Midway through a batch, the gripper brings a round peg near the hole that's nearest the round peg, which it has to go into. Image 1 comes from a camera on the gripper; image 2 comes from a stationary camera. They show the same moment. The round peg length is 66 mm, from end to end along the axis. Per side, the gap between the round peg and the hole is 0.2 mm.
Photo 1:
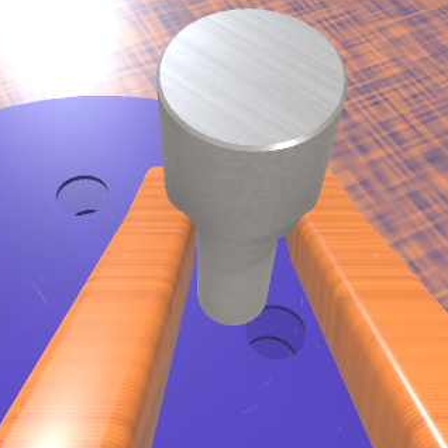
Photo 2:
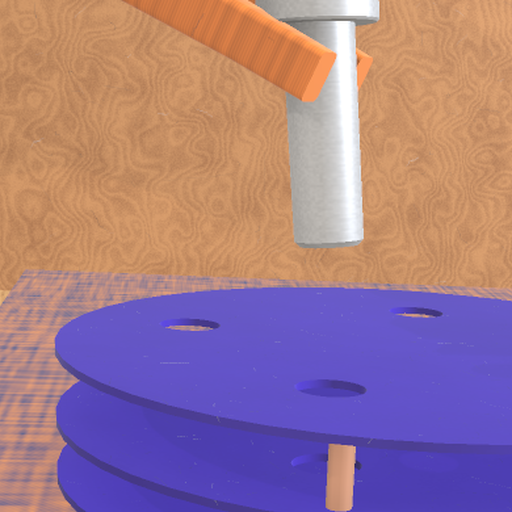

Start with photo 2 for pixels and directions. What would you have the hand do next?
Swing the round peg's top 6 degrees right and 3 degrees to the near side, pivoting on its leading end. Move the round peg 1.8 mm right and 13.3 mm to the near side. Then guide it straight in.
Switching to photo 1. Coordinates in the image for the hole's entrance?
(275, 331)
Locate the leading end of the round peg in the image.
(231, 295)
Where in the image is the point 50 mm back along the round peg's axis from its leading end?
(244, 149)
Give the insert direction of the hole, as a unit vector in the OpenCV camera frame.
[-0.01, 0.63, 0.78]
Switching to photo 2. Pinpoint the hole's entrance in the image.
(330, 388)
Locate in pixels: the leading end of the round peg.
(329, 245)
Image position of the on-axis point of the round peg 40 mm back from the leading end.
(319, 39)
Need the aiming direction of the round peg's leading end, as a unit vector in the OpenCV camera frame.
[0.04, 0.96, 0.28]
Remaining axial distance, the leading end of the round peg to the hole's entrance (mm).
26.8 mm
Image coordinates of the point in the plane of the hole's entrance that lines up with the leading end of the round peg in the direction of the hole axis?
(322, 372)
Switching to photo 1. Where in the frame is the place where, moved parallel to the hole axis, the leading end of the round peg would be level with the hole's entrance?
(227, 354)
